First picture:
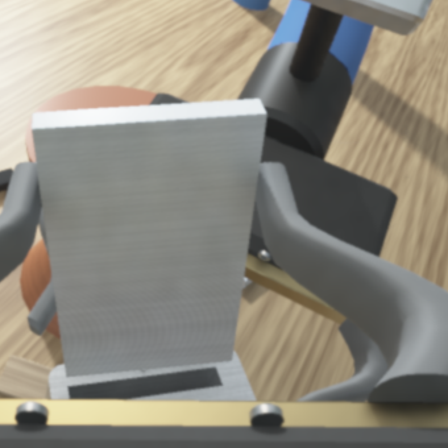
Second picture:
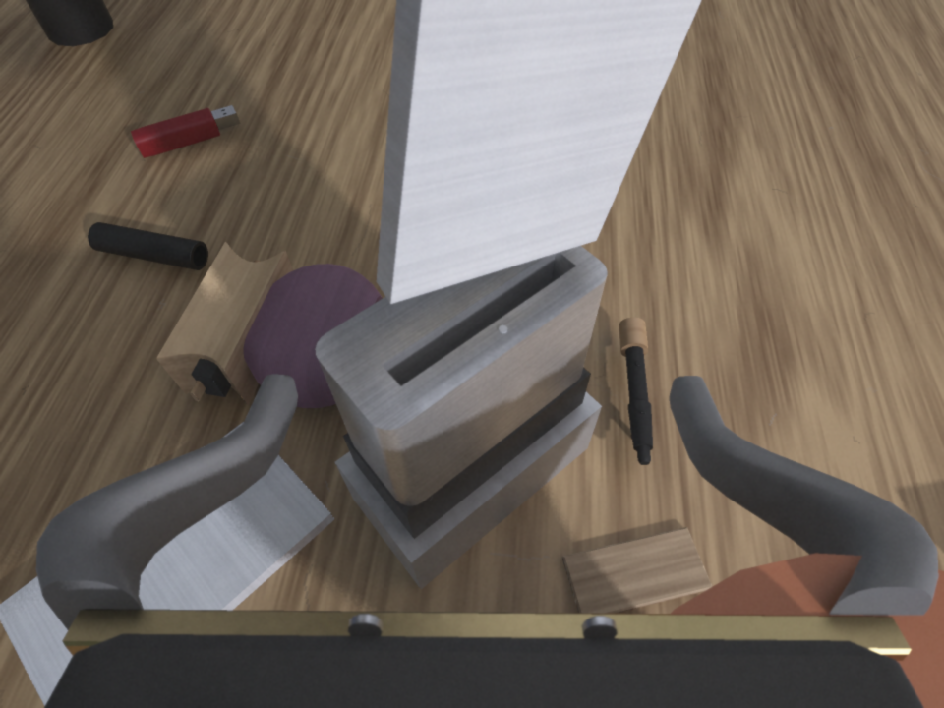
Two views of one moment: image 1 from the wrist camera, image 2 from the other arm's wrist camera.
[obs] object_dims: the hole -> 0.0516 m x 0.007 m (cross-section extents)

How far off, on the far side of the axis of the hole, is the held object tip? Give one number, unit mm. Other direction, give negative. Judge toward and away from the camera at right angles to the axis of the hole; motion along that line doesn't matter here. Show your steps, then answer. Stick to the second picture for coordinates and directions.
The second picture: tip at (494, 260), hole at (484, 312)
The first picture: tip at (148, 360), hole at (147, 386)
Let g be the gap along the axis, d the offset away from the second picture's camera, and s the offset to the right in the second picture
s ≈ 2.1 mm
In the second picture it looks 10.8 mm out along the axis: 0.61 g + 0.79 d - 0.01 s = 10.8
In the first picture it looks 6.9 mm out along the axis: 0.54 g - 0.83 d + 0.11 s = 6.9
Solving: g = 15.3 mm, d = 1.9 mm
Answer: 1.9

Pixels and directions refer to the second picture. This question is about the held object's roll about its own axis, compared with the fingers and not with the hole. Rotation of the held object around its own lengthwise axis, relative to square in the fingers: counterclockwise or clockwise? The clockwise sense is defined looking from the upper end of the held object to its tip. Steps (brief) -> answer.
Across its tip, its midline runs from (383, 293) to (587, 232)
Square in the fingers, that would run from (377, 282) to (595, 241)
So it's rolled about 7° counterclockwise
Answer: Counterclockwise

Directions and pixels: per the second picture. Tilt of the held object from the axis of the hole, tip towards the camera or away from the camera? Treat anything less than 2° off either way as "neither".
Towards

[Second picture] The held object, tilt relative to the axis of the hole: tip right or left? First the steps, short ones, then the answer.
Tip at (494, 260)
30 mm back along its center line: (531, 128)
If it were straight, that would be at (497, 135)
The difference has a component of 33.5 px right
At about 6.03 px/mm, that's 33.5 / 6.03 = 5.6 mm
Its upper end leans asin(5.6 / 30) = 11° that way, so its tip points left
Answer: Left

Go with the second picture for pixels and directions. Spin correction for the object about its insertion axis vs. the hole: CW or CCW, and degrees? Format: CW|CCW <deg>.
CCW 9

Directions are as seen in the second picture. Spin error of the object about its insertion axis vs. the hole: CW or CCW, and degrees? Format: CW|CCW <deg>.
CW 9
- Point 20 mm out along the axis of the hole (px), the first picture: (160, 350)
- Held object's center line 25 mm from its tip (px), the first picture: (149, 308)
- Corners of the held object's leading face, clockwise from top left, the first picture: (66, 359), (227, 344), (231, 361), (66, 377)
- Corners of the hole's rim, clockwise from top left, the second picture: (381, 364), (555, 249), (576, 265), (400, 386)
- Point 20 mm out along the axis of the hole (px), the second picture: (484, 250)
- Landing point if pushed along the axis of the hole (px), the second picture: (493, 306)
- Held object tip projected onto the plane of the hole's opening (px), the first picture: (139, 387)
